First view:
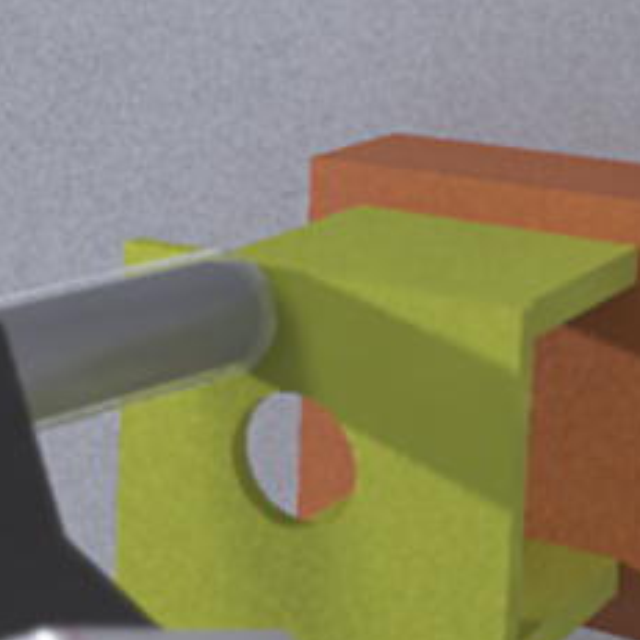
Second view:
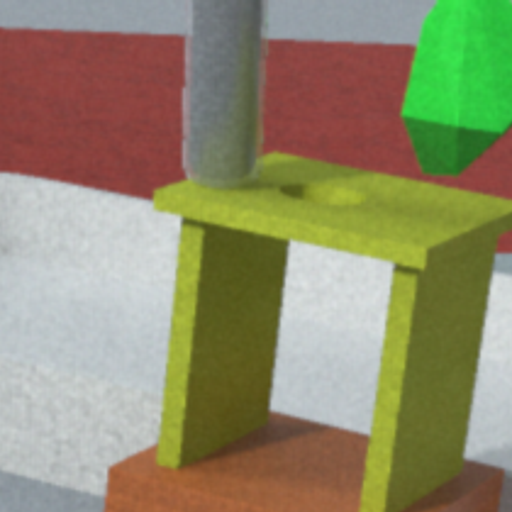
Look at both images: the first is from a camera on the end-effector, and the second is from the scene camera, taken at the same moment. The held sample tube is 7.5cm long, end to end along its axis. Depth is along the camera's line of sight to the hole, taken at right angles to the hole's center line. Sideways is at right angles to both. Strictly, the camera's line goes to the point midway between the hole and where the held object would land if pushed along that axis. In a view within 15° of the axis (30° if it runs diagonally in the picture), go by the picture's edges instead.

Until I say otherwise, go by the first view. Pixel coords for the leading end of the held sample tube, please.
(232, 309)
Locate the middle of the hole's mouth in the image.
(292, 462)
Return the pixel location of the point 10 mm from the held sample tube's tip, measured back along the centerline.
(137, 334)
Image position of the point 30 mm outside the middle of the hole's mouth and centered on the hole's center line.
(56, 589)
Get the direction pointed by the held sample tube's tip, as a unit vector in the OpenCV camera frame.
[0.73, -0.10, 0.68]
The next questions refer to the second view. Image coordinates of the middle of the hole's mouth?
(322, 194)
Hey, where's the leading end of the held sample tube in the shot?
(222, 174)
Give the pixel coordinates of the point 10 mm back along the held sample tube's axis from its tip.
(224, 91)
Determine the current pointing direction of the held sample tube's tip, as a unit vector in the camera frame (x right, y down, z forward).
[-0.02, 0.82, 0.58]
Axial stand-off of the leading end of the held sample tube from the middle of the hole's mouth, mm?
1.0 mm
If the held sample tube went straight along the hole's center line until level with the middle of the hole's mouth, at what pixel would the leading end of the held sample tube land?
(221, 182)
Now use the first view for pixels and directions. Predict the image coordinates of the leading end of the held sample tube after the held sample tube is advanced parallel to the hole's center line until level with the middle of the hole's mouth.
(238, 306)
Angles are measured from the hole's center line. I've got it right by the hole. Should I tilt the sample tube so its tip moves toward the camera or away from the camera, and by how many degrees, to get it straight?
Tip away from the camera, 10°
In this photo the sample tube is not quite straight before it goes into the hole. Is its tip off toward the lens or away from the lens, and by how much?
Toward the lens, 10°
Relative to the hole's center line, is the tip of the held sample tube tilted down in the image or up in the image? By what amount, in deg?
5 deg down
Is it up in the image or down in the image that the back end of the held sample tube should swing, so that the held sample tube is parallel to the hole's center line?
down
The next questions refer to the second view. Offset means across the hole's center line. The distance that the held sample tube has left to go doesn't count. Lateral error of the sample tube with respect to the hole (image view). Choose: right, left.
Left
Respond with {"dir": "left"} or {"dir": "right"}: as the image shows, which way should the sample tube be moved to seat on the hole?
{"dir": "right"}
